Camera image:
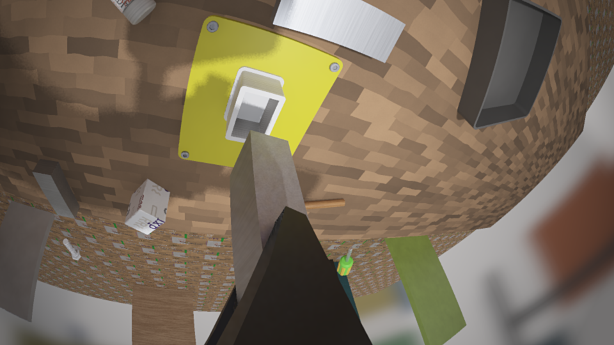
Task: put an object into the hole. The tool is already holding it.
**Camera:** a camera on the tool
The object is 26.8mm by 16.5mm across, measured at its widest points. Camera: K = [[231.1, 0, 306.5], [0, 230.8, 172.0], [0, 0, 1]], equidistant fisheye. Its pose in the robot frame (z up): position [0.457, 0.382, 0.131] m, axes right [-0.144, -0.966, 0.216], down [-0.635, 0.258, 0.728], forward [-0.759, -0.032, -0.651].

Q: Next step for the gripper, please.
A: Turn the object 4° counterclockwise, as seen from its back end. Then push it straight in.

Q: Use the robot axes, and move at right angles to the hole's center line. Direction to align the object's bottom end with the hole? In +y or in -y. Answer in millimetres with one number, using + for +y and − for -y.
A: 0

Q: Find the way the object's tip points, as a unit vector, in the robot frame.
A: [0.00, 0.00, -1.00]

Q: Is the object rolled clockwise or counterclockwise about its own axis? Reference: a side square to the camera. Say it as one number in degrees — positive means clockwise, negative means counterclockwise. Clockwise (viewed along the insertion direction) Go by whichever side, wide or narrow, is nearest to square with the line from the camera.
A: 26

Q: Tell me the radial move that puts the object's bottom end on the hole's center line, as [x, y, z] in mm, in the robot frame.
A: [0.1, 0.0, 0.0]
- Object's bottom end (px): [257, 158]
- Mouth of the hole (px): [253, 118]
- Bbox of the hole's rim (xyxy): [230, 91, 279, 142]
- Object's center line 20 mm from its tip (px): [261, 195]
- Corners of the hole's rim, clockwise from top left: [245, 91], [279, 100], [261, 142], [230, 136]
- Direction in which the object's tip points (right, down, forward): [-0.22, -0.73, 0.65]
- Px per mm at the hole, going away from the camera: 1.6
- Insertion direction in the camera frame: [-0.22, -0.73, 0.65]
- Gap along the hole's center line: 31 mm
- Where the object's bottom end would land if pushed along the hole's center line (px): [253, 118]
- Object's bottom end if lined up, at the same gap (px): [257, 158]
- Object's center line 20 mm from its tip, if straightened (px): [261, 195]
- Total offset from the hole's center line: 0 mm
